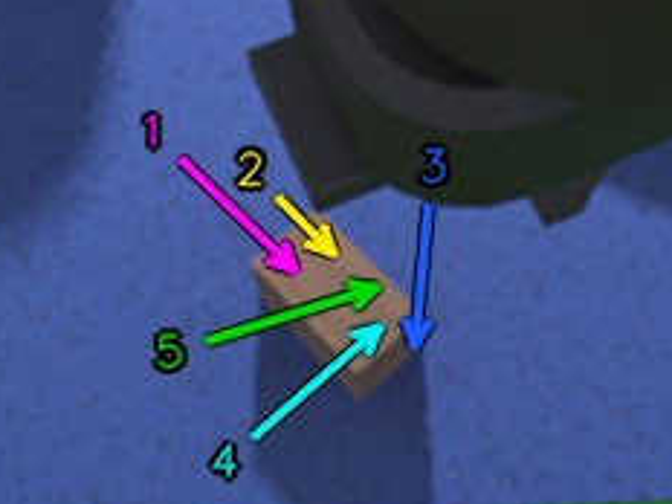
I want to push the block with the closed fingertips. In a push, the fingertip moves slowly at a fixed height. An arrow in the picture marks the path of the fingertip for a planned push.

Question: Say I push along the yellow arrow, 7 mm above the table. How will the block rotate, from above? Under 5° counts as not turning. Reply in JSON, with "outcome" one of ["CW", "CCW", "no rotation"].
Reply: {"outcome": "CW"}
